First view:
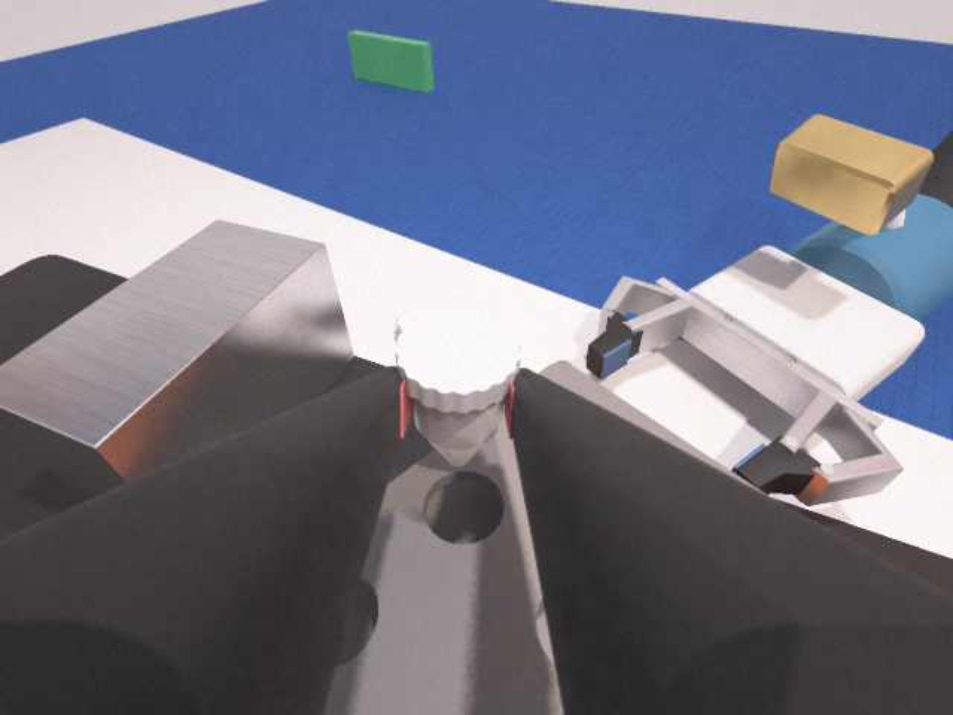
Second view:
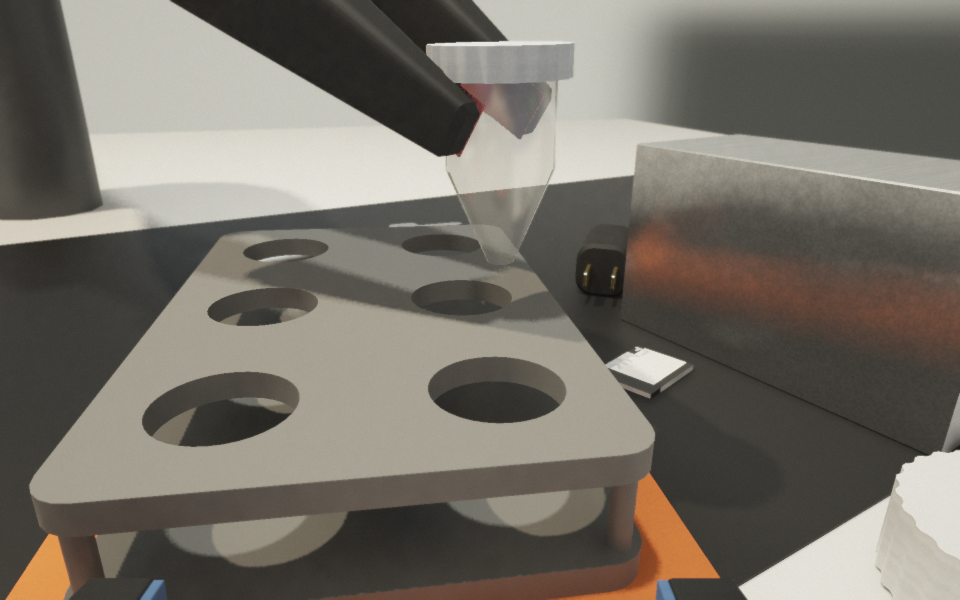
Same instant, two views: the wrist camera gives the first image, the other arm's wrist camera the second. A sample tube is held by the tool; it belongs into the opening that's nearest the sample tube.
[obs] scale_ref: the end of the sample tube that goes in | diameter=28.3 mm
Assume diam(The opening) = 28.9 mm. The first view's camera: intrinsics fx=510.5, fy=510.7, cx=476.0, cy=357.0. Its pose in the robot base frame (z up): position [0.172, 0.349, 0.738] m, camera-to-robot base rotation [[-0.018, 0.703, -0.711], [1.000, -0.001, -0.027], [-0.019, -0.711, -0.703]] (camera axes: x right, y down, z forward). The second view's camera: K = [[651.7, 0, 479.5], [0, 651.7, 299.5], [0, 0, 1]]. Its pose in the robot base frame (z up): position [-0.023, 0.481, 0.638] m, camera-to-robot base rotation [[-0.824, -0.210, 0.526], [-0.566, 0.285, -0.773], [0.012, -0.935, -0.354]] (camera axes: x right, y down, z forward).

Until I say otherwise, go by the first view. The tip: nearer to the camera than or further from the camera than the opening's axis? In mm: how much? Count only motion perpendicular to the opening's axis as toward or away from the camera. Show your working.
The first view: tip at [458, 458], opening at [463, 505]
The second view: tip at [500, 260], opening at [461, 296]
Let g be the gap along the axis, d the offset away from the first view's camera, and s the offset to the right in the first view
s ≈ -0.7 mm
In the first view it looks 16.3 mm out along the axis: 0.49 g + 0.87 d = 16.3
In the second view it looks 9.8 mm out along the axis: 0.94 g - 0.17 d - 0.3 s = 9.8
Solving: g = 12.3 mm, d = 11.8 mm
Final answer: Further, 11.8 mm

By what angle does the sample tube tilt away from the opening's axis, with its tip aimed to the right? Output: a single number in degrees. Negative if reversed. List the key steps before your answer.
Tip at [458, 458]
50 mm back along its center line: [458, 359]
If it were straight, that would be at [450, 359]
The difference has a component of 8.0 px to the right
At about 3.48 px/mm, that's 8.0 / 3.48 = 2.3 mm
Its top leans asin(2.3 / 50) = 3° that way, so its tip points to the left
Final answer: -3
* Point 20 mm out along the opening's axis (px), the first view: [461, 475]
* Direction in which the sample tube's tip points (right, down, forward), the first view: [-0.03, 0.71, 0.70]
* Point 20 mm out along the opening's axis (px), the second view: [461, 228]
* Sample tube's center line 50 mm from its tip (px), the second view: [500, 66]
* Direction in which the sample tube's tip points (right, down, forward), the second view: [0.01, 0.92, 0.39]
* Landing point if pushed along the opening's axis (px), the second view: [499, 303]
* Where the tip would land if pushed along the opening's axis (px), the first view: [459, 477]

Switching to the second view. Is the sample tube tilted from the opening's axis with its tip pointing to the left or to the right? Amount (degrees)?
Right, 1°
